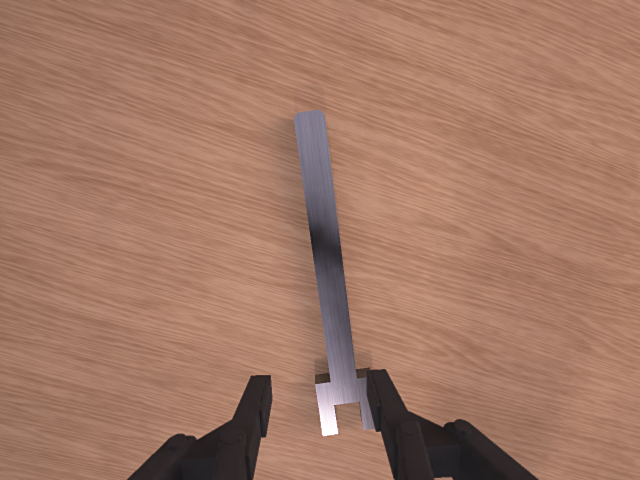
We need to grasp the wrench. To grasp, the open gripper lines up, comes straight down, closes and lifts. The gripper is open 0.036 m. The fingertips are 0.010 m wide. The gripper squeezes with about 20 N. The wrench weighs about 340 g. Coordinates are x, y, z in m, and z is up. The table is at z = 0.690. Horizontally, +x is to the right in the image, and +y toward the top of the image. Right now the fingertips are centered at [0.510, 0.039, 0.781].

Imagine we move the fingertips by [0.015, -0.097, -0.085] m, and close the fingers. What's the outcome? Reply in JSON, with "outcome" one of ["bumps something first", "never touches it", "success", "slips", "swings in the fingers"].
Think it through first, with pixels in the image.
Open fingertips: [312, 430] and [363, 427]
Their height above the table: 0.006 m
Way in: a finger hits the wrench at [364, 429].
Answer: {"outcome": "bumps something first"}

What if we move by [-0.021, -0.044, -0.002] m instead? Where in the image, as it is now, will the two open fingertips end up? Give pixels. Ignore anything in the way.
[223, 479] and [311, 474]

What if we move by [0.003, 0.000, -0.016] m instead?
[282, 363] and [366, 359]

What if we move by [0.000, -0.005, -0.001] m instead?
[272, 395] and [365, 390]

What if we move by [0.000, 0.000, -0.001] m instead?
[272, 384] and [365, 380]

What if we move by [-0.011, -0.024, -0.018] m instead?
[253, 407] and [333, 403]

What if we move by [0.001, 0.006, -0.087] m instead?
[288, 290] and [345, 287]

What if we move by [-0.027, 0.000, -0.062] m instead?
[237, 316] and [300, 313]
